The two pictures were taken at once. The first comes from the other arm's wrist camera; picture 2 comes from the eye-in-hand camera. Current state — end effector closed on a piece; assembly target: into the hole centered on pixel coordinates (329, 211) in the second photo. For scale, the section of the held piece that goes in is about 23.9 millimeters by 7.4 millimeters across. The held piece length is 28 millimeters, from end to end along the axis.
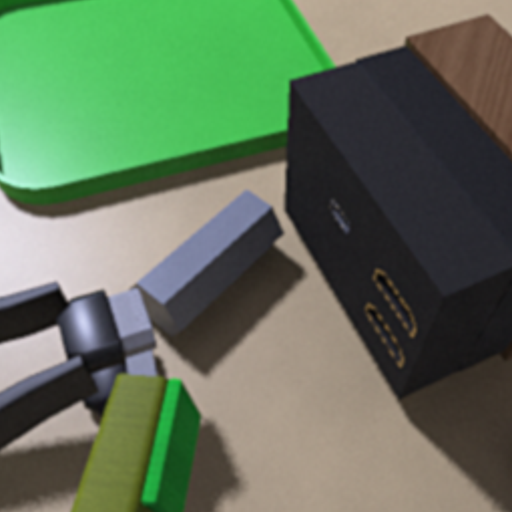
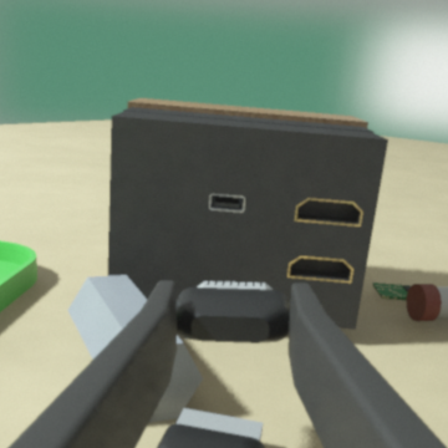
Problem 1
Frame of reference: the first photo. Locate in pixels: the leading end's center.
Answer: (146, 314)
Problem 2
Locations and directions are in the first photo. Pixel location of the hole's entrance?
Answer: (395, 300)
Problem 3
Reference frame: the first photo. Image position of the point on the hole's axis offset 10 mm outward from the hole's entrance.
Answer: (369, 310)
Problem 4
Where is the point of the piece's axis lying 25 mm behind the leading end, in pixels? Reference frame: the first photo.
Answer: (73, 337)
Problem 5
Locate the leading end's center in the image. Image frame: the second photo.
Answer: (234, 294)
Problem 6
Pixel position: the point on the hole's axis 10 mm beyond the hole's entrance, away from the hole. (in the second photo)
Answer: (332, 217)
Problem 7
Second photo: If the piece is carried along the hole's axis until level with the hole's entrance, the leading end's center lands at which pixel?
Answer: (234, 228)
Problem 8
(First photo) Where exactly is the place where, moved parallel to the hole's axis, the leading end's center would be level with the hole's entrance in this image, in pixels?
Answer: (342, 240)
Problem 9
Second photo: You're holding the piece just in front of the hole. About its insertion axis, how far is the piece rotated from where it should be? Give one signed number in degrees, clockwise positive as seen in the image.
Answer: -4°
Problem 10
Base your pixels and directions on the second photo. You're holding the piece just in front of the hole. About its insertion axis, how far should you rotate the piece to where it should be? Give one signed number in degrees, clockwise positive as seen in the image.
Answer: +4°
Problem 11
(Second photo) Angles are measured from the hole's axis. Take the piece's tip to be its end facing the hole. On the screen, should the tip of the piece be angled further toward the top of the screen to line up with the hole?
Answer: Yes
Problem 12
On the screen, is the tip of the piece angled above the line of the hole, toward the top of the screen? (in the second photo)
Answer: No
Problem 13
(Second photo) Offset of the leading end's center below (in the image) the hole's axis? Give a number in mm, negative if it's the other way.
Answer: 7.1
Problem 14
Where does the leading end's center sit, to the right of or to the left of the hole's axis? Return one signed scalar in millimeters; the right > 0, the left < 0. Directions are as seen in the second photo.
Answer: -36.6
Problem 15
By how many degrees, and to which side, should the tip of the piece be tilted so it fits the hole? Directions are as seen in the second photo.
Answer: 2° to the left
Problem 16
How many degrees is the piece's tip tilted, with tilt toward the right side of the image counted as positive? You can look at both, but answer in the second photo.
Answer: 2°
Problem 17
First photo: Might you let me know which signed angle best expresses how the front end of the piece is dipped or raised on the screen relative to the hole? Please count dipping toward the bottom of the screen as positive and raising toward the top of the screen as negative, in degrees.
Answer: +3°
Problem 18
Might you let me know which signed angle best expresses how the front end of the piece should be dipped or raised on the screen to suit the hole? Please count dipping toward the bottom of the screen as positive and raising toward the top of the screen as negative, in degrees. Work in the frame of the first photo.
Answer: -3°
